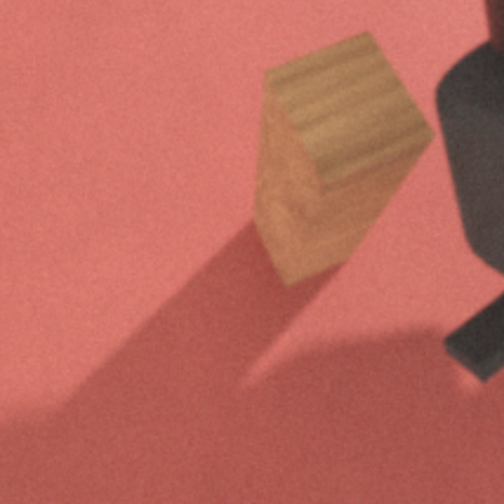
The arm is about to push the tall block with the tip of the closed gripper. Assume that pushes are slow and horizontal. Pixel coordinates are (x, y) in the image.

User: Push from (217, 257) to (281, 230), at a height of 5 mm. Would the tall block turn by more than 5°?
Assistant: Yes
